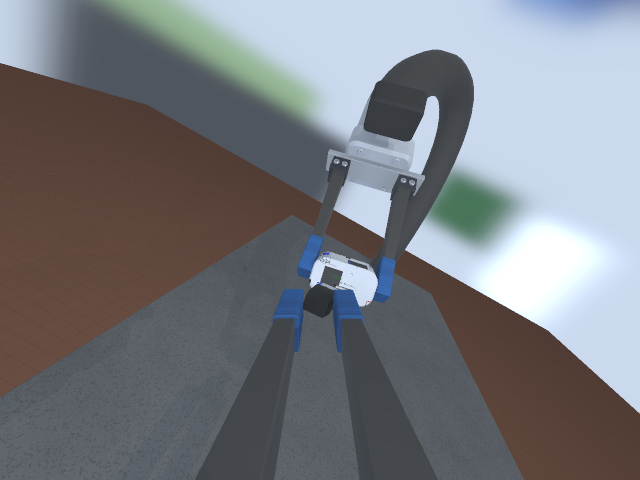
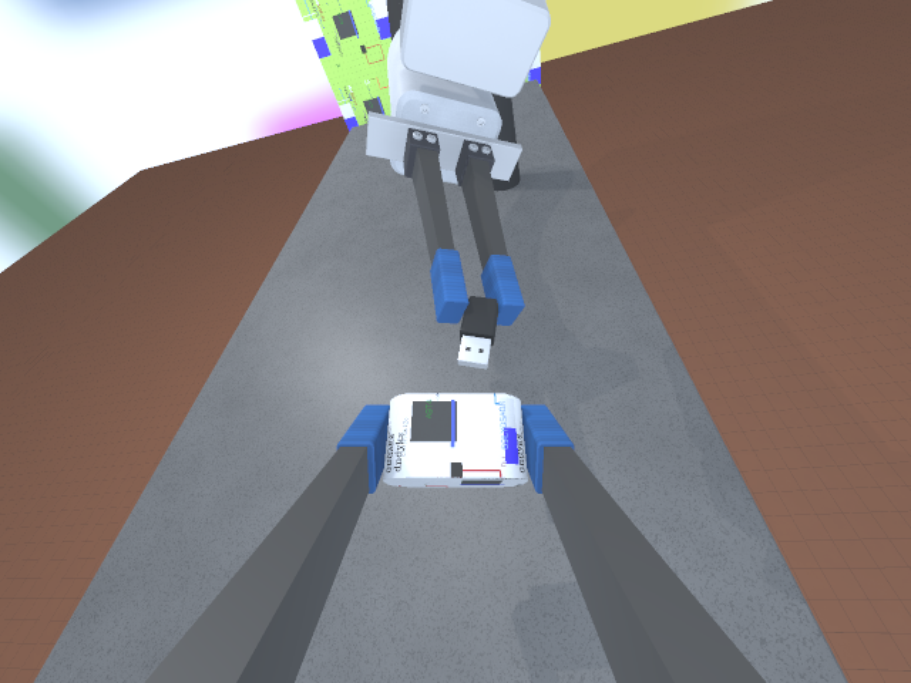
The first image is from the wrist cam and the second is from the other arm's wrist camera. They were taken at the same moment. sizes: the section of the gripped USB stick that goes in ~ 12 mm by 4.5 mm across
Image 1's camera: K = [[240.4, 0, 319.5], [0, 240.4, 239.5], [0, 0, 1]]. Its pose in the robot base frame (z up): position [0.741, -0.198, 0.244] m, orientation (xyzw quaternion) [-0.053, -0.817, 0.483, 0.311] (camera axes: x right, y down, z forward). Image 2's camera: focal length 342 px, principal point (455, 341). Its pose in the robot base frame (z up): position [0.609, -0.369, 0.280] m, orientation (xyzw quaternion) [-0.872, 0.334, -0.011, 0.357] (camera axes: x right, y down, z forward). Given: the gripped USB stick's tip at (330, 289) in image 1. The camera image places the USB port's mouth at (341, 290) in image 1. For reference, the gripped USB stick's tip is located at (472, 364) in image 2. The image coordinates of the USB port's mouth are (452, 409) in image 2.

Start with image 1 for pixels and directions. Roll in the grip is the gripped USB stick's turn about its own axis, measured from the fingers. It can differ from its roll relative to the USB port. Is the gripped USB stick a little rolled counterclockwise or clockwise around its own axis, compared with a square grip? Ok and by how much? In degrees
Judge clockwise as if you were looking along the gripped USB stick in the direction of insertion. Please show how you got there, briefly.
Across its leading end, its midline runs from (322, 285) to (339, 293)
Square in the fingers, that would run from (321, 288) to (340, 290)
So it's rolled about 18° clockwise
=> Clockwise, 18°
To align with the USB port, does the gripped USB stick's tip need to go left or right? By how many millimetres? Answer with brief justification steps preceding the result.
Leading end at (330, 289), USB port at (341, 290)
Gap along the axis ≈ 17.3 mm
Pushed straight in, it lands at (332, 282)
Its miss has a component of 10.5 px left
Scale that way ≈ 1.44 px/mm
Offset = 10.5 / 1.44 = 7.3 mm
=> Right, 7.3 mm
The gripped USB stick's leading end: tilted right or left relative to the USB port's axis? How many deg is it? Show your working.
Leading end at (330, 289)
30 mm back along its center line: (315, 305)
If it were straight, that would be at (326, 307)
The difference has a component of 10.8 px left
At about 1.97 px/mm, that's 10.8 / 1.97 = 5.5 mm
Its tail end leans asin(5.5 / 30) = 11° that way, so its leading end points right
=> Right, 11°
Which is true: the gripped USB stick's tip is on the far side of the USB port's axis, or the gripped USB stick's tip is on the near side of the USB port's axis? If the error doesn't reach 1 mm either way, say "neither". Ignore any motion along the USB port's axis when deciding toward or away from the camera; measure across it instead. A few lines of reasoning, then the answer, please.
Image 1: leading end at (330, 289), USB port at (341, 290)
Image 2: leading end at (472, 364), USB port at (452, 409)
Let g be the gap along the axis, d the offset away from image 1's camera, and s the offset to the right in image 1
s ≈ -7.3 mm
In image 1 it looks 0.4 mm out along the axis: 0.3 g + 0.95 d + 0.07 s = 0.4
In image 2 it looks 17.6 mm out along the axis: 0.95 g - 0.3 d + 0.04 s = 17.6
Solving: g = 17.4 mm, d = -4.5 mm
=> Near side
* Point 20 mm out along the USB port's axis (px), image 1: (340, 300)
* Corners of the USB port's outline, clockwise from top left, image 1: (334, 284), (351, 289), (349, 296), (332, 290)
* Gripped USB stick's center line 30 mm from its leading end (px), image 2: (482, 305)
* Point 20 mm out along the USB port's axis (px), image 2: (452, 362)
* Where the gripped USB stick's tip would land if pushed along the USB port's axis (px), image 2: (473, 406)
